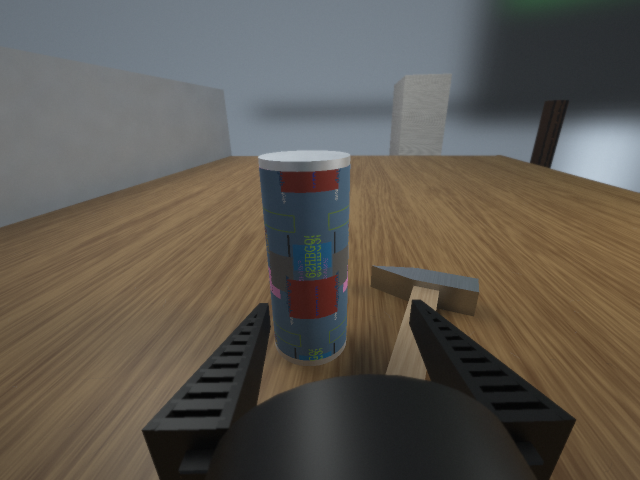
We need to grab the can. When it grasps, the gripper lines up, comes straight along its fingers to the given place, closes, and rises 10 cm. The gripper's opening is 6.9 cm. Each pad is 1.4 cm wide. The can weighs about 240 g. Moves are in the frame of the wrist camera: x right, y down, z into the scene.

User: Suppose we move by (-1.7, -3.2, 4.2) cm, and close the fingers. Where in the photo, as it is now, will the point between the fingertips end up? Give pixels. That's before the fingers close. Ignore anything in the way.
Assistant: (308, 246)

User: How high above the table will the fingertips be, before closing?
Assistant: 7.9 cm

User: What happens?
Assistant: It's held firmly, and lifts cleanly.

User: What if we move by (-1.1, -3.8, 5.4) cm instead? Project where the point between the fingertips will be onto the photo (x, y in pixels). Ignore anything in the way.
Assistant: (318, 237)

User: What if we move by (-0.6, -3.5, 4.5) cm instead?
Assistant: (325, 241)

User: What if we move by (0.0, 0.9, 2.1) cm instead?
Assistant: (337, 320)

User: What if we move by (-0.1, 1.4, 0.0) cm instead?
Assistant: (338, 342)

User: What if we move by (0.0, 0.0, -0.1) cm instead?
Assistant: (340, 314)

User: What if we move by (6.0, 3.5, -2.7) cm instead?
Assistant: (494, 418)

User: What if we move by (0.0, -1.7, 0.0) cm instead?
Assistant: (340, 279)

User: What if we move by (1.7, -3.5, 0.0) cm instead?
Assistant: (374, 241)
